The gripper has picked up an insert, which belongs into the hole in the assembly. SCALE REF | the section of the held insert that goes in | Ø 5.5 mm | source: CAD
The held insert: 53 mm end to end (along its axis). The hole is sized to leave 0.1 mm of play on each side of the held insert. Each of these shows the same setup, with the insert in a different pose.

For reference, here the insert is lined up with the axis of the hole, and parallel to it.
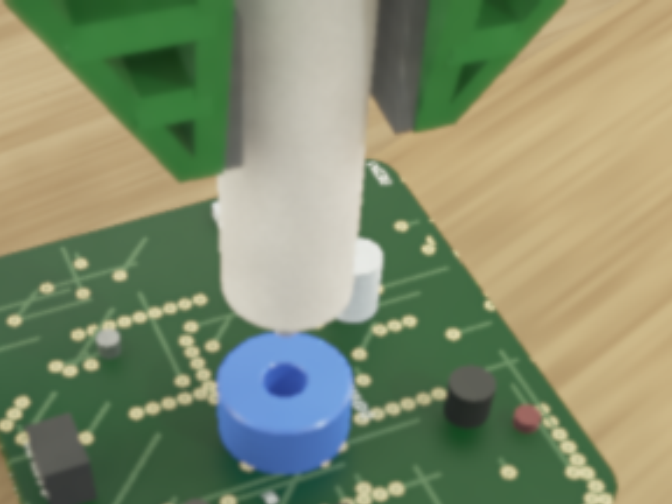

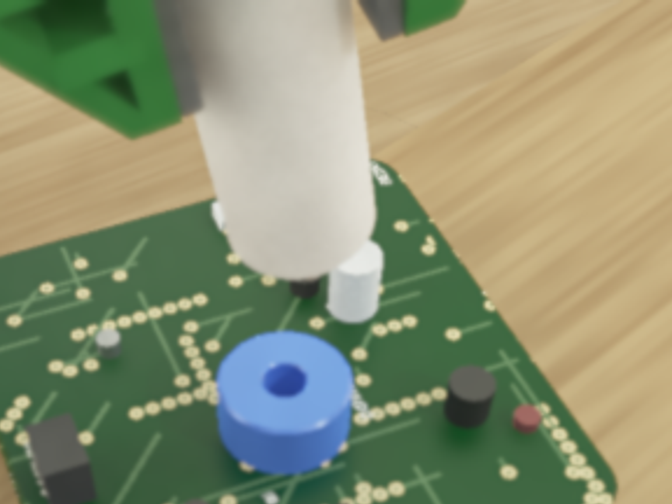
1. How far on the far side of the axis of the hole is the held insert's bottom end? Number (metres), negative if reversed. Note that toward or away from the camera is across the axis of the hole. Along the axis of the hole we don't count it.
-0.0058
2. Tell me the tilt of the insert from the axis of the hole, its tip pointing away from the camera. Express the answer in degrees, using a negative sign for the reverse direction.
6.5
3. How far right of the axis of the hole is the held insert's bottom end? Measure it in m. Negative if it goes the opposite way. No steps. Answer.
0.0024
